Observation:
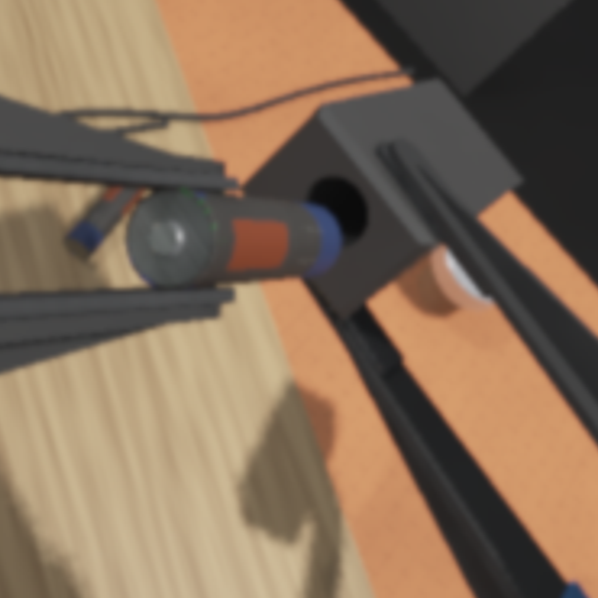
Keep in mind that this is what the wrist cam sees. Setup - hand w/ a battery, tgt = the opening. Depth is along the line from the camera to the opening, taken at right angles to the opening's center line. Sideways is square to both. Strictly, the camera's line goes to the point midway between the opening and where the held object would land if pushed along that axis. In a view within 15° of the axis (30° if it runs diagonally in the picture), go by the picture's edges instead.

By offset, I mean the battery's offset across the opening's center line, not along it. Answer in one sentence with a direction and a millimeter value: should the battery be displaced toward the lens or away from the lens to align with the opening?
It should be displaced 5.8 mm away from the lens.
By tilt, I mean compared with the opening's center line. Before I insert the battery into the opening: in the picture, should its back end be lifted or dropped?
Dropped
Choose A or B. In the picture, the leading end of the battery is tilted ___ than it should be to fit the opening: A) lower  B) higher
A
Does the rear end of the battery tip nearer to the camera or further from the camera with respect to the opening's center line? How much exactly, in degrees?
nearer, 12.3°
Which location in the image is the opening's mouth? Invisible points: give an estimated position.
(335, 212)
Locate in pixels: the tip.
(306, 241)
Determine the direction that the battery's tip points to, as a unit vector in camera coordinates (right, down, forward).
[0.29, 0.04, 0.96]
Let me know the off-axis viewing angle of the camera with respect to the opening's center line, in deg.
29.5°
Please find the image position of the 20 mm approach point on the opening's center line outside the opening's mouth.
(291, 232)
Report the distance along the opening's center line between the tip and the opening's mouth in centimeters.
2.55 cm
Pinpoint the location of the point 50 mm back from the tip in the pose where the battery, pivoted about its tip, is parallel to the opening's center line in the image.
(136, 327)
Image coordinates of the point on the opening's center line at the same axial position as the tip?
(277, 239)
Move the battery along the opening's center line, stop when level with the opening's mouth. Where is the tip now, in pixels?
(361, 213)
